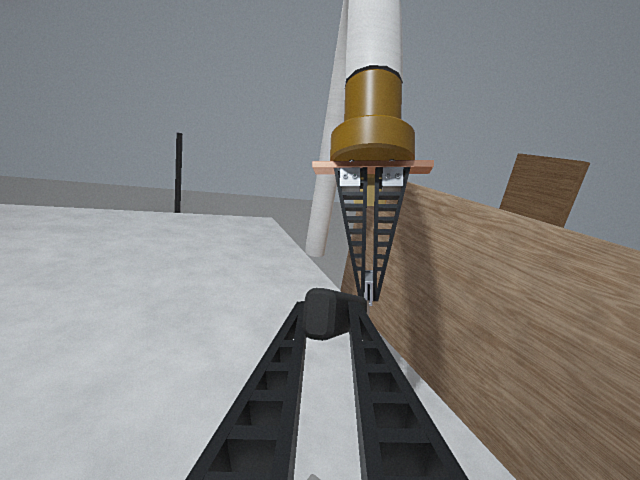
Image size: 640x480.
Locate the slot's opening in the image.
[368, 293]
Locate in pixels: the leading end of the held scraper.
[369, 311]
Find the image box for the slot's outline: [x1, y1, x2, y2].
[367, 284, 370, 303]
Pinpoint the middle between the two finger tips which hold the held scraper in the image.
[328, 307]
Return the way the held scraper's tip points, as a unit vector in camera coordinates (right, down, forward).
[0.28, 0.20, 0.94]
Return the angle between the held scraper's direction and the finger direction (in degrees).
36 degrees
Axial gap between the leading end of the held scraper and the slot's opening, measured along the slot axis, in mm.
Can't tell exactly at this size: probably 8 to 35 mm. A closer look would help.
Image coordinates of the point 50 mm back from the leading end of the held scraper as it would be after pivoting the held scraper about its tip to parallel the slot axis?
[369, 340]
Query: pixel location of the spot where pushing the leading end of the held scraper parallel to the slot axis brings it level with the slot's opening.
[368, 299]
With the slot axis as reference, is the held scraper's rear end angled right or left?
left
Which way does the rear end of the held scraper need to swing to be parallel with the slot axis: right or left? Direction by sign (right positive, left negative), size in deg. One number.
8
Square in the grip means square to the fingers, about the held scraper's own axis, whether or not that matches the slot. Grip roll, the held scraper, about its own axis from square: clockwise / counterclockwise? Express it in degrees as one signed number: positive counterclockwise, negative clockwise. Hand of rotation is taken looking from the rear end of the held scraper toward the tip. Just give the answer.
-4
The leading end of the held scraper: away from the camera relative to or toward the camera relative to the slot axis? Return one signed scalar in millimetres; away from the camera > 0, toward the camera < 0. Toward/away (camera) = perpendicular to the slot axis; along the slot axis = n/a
4.9
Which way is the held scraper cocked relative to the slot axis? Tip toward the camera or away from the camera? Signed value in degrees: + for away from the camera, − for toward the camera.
19
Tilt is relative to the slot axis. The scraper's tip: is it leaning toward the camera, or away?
away
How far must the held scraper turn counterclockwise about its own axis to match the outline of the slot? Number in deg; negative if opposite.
1
